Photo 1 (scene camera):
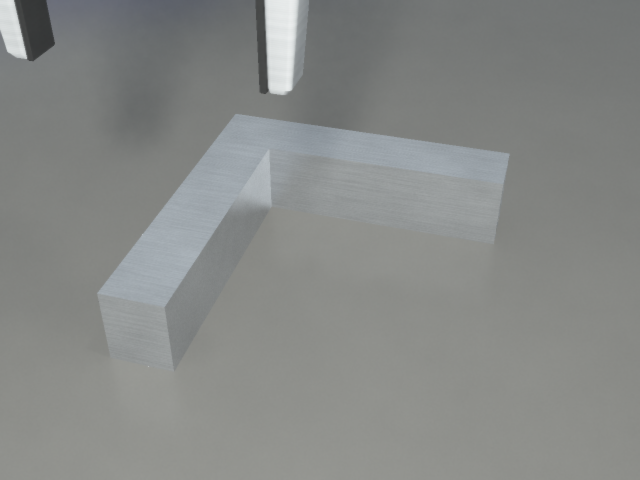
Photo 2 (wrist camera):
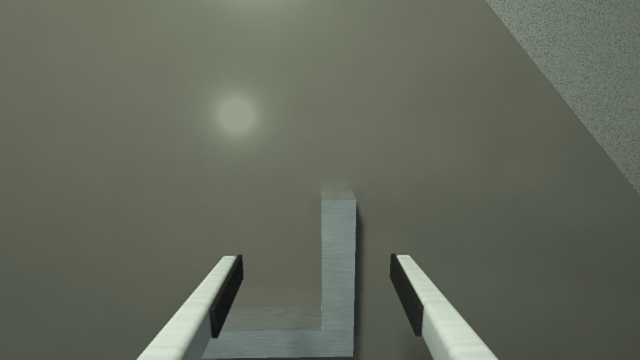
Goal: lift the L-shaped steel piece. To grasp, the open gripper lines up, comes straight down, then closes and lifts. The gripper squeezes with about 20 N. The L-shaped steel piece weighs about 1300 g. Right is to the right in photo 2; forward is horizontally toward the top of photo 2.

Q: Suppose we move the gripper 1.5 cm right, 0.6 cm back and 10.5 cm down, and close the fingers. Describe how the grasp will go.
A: It swings in the fingers, since they grip too far from its center of mass.

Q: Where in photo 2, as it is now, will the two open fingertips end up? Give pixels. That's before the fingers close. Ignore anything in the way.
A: [293, 206] and [377, 206]

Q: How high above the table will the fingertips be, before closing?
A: 0.8 cm
